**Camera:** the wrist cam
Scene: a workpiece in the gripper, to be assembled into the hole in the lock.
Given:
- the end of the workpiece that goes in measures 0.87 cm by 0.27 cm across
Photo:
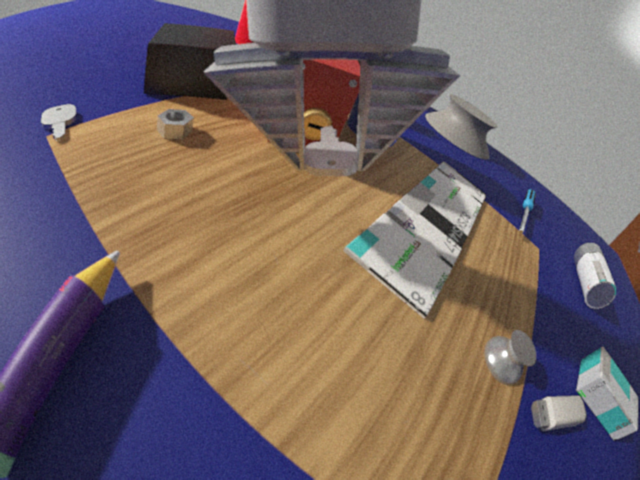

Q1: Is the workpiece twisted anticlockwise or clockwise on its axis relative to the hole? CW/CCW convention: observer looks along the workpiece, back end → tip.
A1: Anticlockwise
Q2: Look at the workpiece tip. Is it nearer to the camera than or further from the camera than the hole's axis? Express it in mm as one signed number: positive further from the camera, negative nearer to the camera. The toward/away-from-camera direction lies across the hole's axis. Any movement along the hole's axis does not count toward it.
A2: -7.0
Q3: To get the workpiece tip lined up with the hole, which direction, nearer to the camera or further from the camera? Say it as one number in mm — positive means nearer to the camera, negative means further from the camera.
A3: -7.0
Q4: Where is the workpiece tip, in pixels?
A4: x=329, y=128
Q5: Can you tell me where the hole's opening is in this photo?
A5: x=315, y=126
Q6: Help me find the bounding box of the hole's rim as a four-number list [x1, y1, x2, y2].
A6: [307, 122, 323, 131]
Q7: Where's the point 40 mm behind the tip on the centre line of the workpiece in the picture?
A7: x=331, y=169
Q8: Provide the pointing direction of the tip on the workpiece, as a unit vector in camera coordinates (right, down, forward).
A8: [0.00, -0.72, 0.69]
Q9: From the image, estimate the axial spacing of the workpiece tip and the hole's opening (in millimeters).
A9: 17.1 mm
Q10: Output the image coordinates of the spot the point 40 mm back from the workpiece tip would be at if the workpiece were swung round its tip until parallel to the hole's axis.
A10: x=331, y=169
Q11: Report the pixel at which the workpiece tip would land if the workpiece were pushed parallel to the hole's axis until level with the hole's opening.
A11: x=328, y=115
